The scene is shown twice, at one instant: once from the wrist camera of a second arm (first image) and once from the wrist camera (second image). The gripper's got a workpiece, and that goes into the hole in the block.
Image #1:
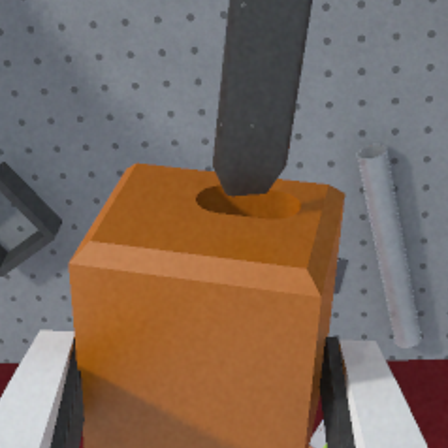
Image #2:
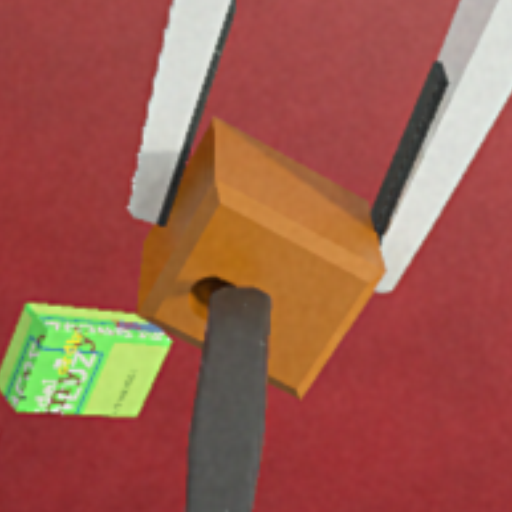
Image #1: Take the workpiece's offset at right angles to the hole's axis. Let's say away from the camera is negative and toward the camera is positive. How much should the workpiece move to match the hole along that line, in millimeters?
-5.0 mm
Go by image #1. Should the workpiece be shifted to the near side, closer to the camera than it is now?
No
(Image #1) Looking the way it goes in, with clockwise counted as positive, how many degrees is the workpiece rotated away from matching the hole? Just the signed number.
-29
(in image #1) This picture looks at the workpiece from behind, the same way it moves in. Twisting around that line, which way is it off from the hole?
Counterclockwise.
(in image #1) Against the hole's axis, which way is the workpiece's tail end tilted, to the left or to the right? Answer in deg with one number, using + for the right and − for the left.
4
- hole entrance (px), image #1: [248, 201]
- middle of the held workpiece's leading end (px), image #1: [246, 191]
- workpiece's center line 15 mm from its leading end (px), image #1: [260, 84]
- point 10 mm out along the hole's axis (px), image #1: [251, 135]
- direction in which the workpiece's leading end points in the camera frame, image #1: [-0.07, 0.75, 0.66]
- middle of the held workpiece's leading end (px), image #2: [241, 292]
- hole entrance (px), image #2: [228, 307]
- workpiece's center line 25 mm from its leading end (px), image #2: [235, 350]
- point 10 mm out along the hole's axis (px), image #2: [229, 332]
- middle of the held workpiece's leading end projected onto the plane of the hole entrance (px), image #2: [241, 282]
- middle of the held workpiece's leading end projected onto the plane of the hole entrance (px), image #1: [245, 219]
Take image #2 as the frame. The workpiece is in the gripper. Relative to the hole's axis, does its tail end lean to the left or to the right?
left
